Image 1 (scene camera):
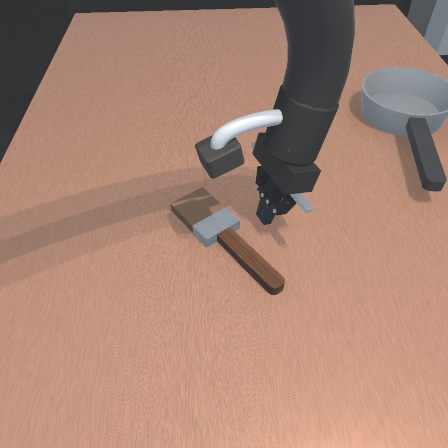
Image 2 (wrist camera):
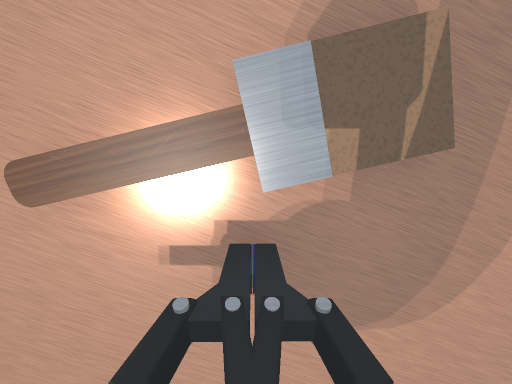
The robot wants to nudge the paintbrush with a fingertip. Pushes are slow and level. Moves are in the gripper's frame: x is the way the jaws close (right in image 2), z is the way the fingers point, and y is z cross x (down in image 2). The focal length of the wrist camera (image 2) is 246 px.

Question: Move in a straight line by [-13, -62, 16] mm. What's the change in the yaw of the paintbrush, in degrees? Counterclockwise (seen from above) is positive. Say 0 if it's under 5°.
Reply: -21

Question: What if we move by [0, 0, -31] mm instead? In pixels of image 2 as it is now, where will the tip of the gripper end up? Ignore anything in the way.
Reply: [252, 323]
